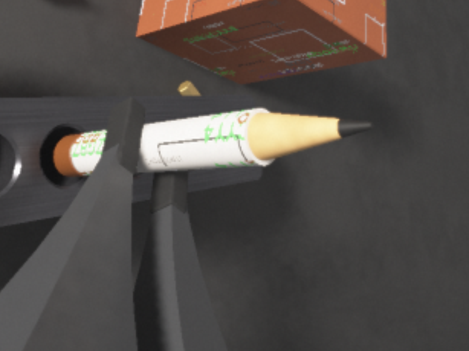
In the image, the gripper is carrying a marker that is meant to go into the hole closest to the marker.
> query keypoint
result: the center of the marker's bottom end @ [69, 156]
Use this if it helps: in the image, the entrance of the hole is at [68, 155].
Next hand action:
It's lined up and straight, so push it straight in.
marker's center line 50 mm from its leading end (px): [196, 143]
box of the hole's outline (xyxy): [41, 126, 92, 186]
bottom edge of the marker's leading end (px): [70, 173]
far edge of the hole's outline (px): [92, 153]
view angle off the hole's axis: 33°
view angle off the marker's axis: 33°
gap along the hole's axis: 2.4 mm
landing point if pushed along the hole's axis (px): [64, 156]
